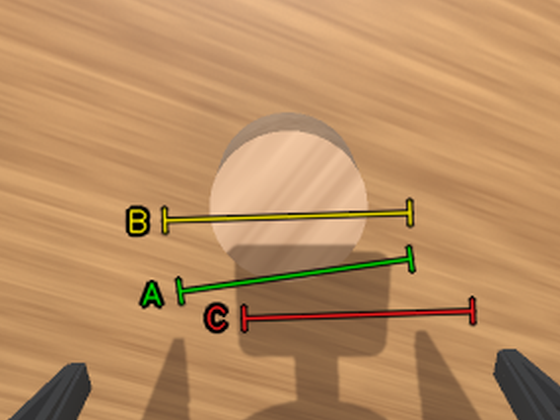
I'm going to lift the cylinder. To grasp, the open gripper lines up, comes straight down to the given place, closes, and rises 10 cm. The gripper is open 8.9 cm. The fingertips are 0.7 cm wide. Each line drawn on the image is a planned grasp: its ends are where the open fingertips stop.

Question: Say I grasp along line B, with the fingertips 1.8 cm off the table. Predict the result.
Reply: It's held firmly, and lifts cleanly.
